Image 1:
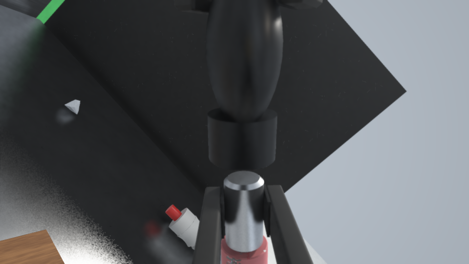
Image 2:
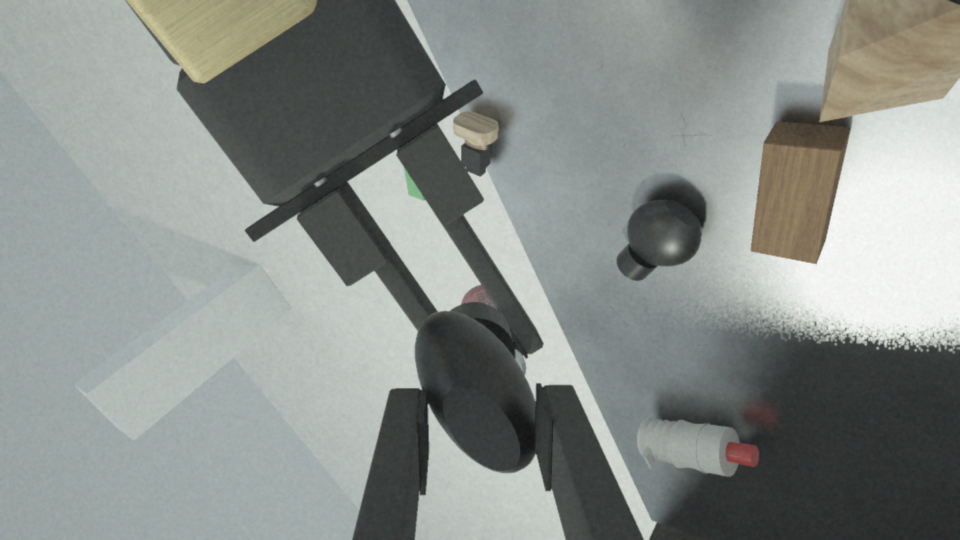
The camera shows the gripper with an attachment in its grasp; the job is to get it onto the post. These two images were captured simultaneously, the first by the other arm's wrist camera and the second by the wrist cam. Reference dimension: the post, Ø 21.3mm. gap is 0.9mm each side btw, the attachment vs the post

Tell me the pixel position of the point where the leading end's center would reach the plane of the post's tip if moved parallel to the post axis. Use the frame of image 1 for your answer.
x=242, y=205

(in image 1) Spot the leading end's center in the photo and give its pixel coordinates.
x=241, y=156

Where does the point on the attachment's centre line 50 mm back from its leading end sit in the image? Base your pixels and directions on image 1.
x=243, y=25

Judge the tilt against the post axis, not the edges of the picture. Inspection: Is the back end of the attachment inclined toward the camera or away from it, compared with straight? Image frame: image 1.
The back end is inclined 2° toward the camera.

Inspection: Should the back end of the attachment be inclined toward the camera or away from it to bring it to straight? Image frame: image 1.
The back end should be inclined 2° away from the camera.

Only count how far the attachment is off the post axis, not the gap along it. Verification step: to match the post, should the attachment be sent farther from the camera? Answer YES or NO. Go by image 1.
YES

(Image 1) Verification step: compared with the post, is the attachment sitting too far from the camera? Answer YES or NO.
NO

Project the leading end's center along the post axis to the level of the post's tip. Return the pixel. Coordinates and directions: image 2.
x=469, y=316

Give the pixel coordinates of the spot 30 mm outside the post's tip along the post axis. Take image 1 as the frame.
x=243, y=122

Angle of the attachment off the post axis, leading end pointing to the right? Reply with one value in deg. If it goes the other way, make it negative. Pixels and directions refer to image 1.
-1

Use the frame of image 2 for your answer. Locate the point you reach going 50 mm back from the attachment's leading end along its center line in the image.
x=479, y=399

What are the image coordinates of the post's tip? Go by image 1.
x=243, y=177

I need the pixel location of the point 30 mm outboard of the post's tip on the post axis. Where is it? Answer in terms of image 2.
x=511, y=406

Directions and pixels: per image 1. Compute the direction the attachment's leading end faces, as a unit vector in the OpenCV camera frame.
[0.00, 0.95, 0.32]

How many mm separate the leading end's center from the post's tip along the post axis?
22.6 mm

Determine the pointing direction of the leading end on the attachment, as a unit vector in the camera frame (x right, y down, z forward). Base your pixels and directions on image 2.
[-0.05, -0.25, 0.97]

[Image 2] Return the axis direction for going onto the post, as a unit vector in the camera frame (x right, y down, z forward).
[-0.08, -0.27, 0.96]

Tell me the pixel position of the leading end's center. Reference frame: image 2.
x=473, y=336

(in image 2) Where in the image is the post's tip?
x=501, y=371

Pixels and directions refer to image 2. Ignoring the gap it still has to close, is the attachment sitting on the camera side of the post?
Yes

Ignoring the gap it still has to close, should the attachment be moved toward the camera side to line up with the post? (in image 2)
No
